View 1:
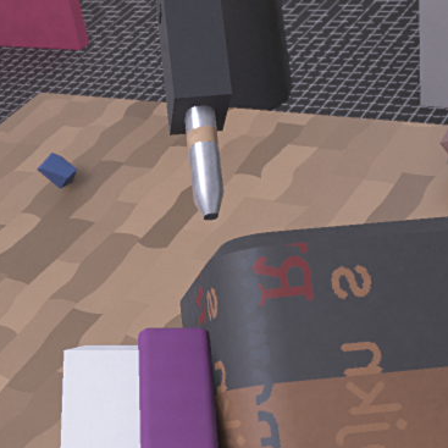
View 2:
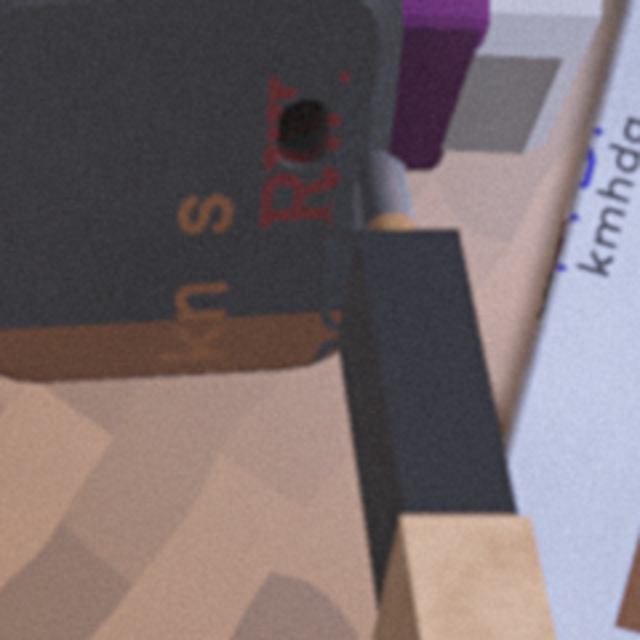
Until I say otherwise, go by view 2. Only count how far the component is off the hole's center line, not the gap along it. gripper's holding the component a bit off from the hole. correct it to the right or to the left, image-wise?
to the left
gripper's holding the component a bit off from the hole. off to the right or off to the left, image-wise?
to the right
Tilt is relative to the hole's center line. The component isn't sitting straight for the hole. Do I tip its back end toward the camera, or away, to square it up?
Toward
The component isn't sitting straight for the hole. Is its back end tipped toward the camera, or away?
Away
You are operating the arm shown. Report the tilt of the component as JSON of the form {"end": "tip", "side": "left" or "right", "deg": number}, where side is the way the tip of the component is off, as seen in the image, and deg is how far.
{"end": "tip", "side": "right", "deg": 3}
